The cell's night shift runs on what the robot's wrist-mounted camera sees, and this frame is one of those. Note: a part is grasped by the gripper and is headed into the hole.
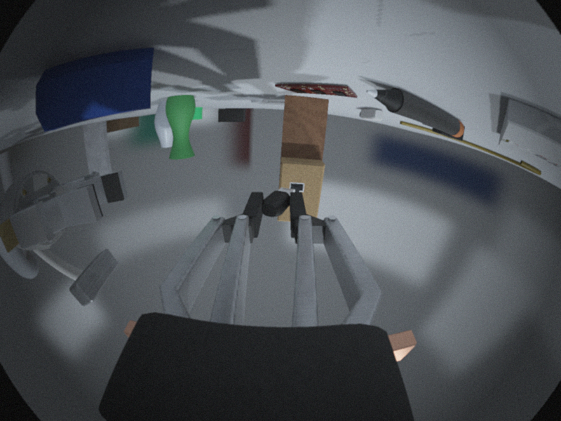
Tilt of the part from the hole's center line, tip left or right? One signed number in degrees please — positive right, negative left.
21
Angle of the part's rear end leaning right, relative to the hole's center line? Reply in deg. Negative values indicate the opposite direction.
-21
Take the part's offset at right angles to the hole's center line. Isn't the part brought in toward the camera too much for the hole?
Yes
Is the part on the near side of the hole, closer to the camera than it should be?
Yes
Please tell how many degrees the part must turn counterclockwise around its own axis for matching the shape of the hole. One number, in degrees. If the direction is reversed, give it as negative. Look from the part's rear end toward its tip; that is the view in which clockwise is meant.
-4
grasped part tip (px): (288, 192)
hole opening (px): (296, 187)
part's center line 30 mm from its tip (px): (272, 206)
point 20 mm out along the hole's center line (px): (298, 195)
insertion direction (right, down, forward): [0.00, -0.43, 0.90]
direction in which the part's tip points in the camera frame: [0.37, -0.41, 0.84]
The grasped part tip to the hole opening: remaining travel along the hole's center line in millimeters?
Hard to tell from this far: probably 7 to 27 mm. A closer look would help.
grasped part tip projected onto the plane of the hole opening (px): (287, 182)
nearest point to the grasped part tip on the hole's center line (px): (298, 197)
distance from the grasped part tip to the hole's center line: 9.6 mm
